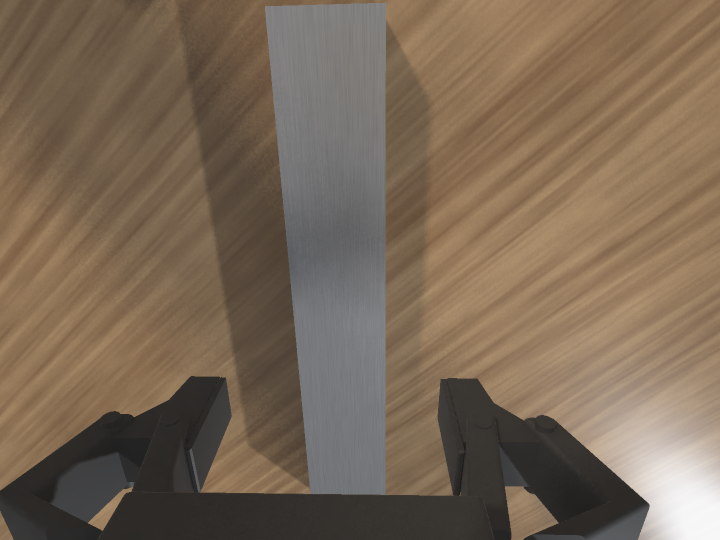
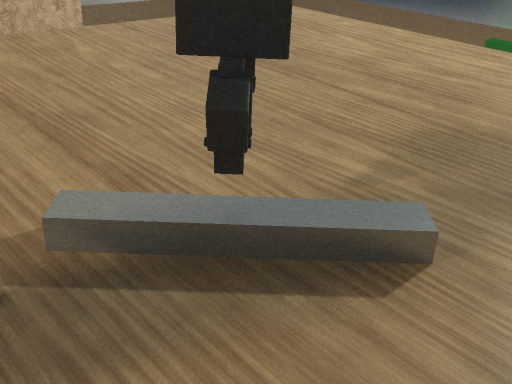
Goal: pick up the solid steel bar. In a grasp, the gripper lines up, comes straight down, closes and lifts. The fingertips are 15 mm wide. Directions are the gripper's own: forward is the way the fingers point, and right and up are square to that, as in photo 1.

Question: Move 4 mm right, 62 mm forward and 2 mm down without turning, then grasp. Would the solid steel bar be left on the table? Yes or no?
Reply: No

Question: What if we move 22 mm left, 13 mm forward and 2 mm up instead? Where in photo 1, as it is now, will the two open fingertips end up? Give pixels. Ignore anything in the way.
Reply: (173, 363) and (364, 365)

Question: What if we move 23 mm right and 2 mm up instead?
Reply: (306, 391) and (518, 393)

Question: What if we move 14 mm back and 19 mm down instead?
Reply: (223, 481) and (441, 484)

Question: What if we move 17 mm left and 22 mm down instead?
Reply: (183, 451) and (378, 453)

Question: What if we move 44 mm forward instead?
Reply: (262, 322) and (422, 323)

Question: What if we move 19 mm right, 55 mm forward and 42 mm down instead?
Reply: (318, 391) and (456, 392)

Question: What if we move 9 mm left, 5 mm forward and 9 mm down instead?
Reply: (208, 407) and (404, 409)
